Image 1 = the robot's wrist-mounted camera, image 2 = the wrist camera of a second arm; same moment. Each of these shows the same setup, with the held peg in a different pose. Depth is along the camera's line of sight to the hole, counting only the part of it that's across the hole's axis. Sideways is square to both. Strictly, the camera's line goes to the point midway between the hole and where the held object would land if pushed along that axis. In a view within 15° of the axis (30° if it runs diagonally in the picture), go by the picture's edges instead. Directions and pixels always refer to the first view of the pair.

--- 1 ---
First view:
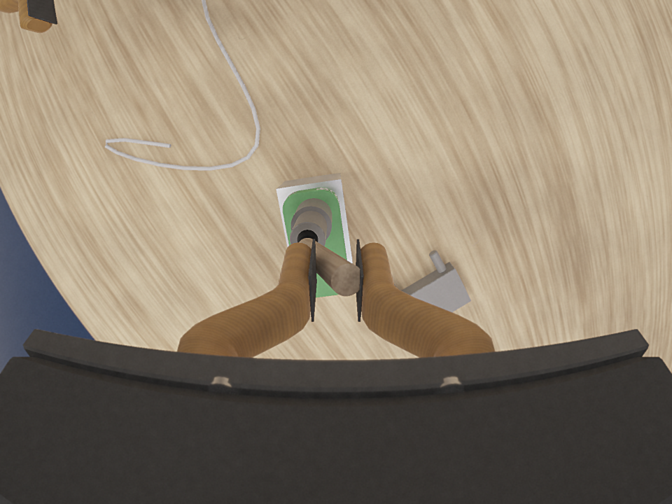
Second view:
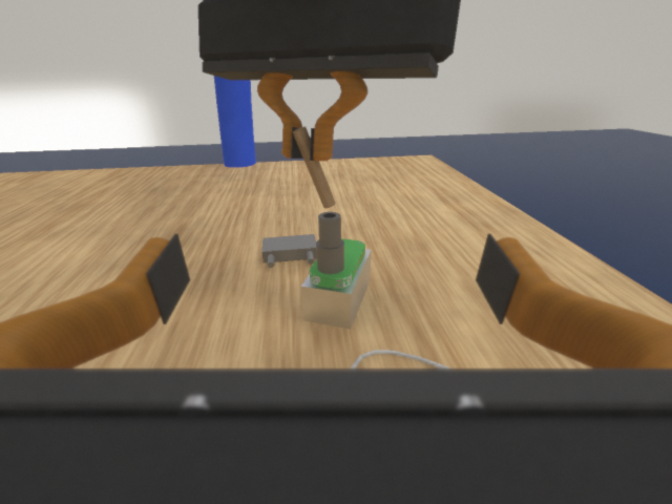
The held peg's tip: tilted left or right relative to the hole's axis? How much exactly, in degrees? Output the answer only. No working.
13° left
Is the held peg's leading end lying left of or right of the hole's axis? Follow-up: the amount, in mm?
0.7 mm right
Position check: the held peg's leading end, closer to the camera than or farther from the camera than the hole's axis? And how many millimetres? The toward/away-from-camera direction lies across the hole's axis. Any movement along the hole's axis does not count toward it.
1.1 mm farther
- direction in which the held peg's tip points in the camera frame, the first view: [-0.28, -0.16, 0.95]

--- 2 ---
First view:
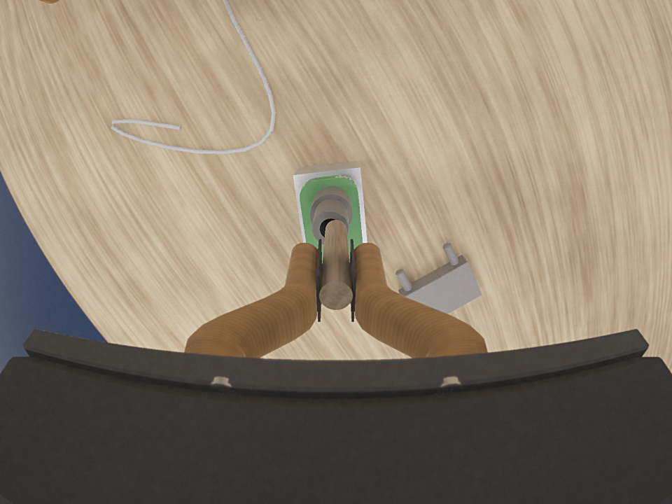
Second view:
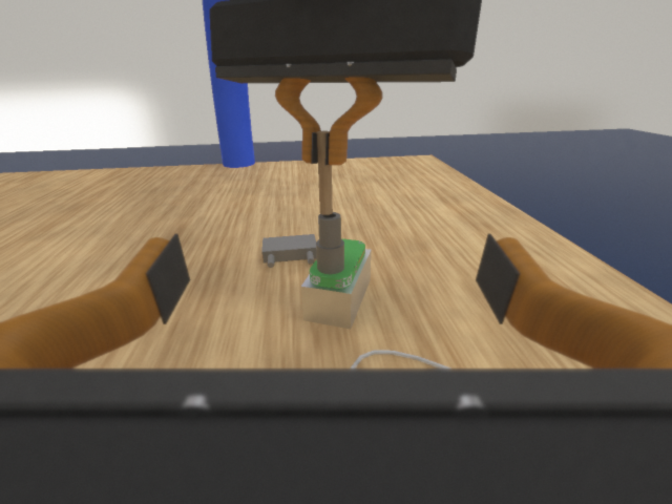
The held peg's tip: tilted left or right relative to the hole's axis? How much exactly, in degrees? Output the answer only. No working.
0°
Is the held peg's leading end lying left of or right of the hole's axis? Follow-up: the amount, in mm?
2.1 mm right
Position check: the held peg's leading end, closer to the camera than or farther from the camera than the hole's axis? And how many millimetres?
0.2 mm closer
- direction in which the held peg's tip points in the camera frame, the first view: [0.00, -0.39, 0.92]

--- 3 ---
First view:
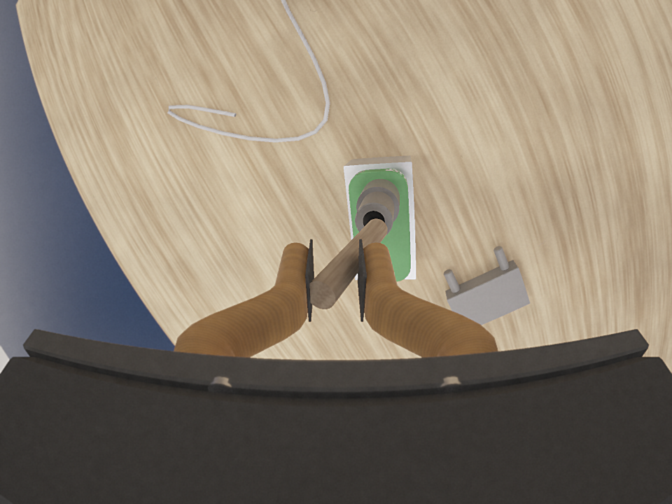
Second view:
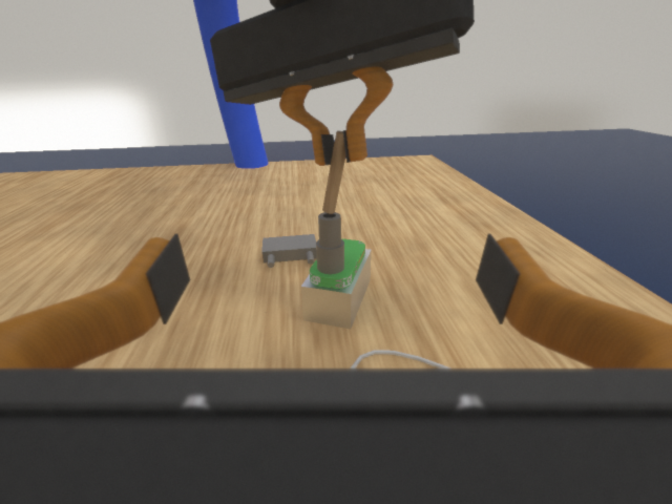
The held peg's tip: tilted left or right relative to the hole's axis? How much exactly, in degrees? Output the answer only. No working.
11° right
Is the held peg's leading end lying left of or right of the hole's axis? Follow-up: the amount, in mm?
1.8 mm right
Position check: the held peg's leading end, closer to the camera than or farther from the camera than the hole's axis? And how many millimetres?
1.7 mm farther
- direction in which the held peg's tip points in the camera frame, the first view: [0.39, -0.39, 0.83]

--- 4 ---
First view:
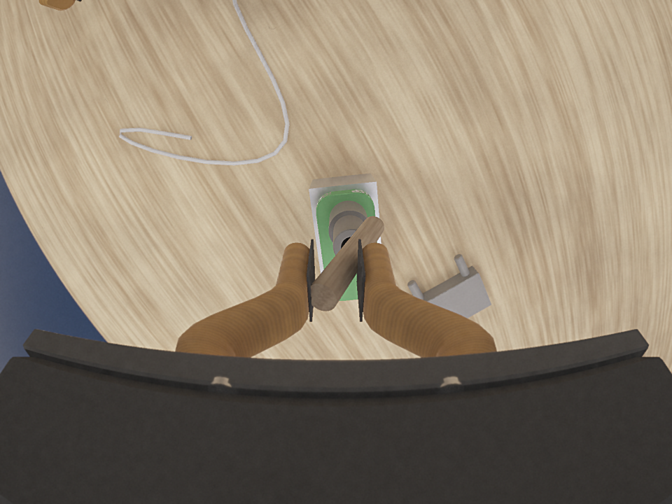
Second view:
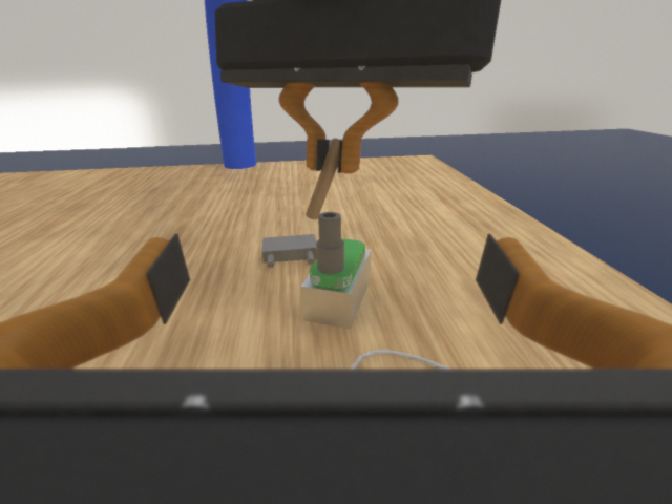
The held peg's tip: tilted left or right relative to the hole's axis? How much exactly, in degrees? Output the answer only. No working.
22° right
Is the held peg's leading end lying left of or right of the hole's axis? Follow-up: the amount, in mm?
9.5 mm right
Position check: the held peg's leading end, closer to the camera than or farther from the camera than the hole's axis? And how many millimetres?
6.6 mm closer
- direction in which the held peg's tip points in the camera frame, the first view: [0.36, -0.42, 0.83]

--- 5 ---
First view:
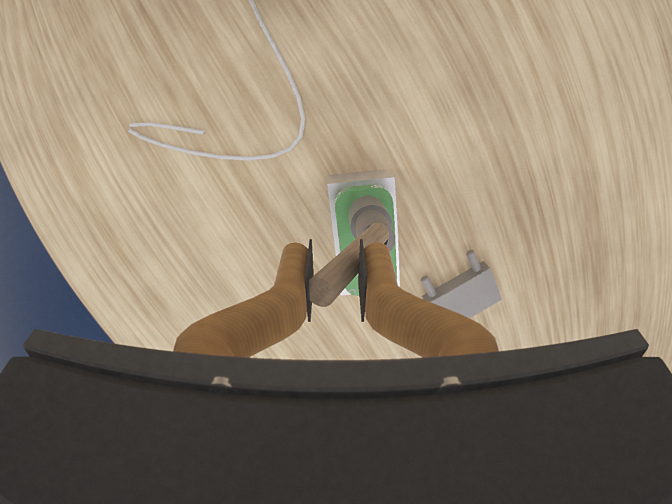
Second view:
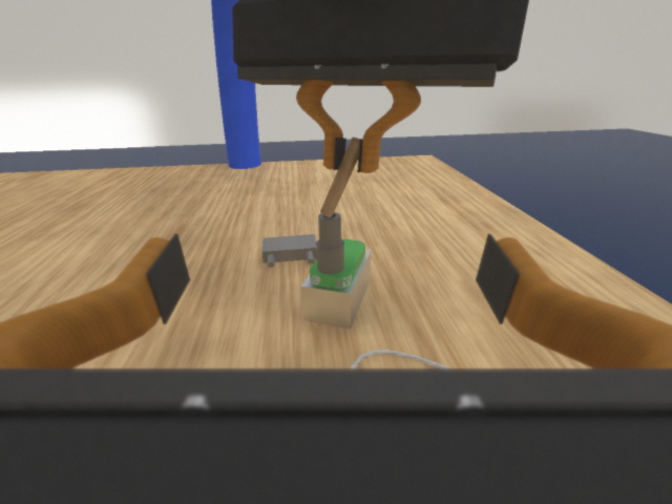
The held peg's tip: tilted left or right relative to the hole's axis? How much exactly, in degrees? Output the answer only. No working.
23° right
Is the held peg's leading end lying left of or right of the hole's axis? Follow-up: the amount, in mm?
1.6 mm right
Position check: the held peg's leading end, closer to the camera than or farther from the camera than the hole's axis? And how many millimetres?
3.9 mm closer
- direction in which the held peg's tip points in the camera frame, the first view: [0.41, -0.35, 0.85]

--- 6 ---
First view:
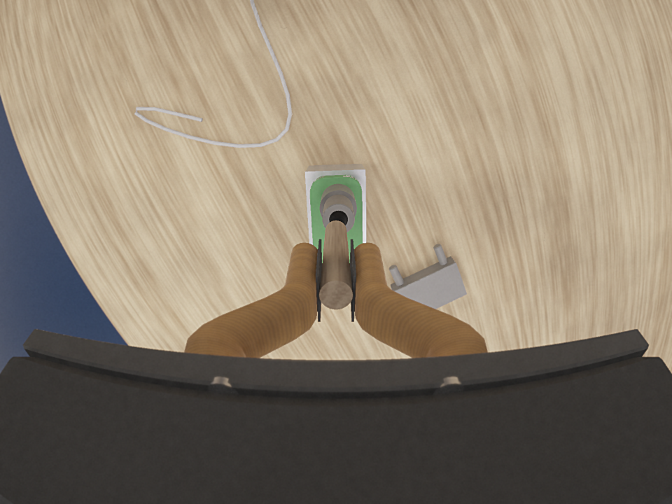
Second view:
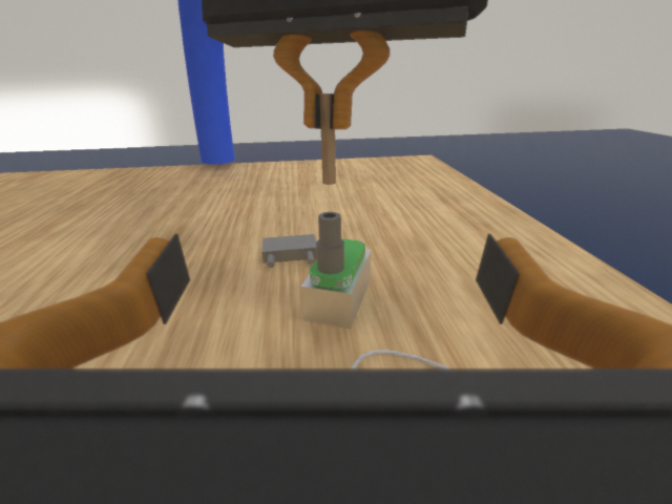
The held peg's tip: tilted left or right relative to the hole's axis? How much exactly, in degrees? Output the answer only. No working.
0°
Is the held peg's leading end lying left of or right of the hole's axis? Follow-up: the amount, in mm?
1.1 mm left
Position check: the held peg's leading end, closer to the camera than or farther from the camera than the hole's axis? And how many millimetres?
2.0 mm closer
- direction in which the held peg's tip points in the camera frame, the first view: [0.00, -0.38, 0.93]
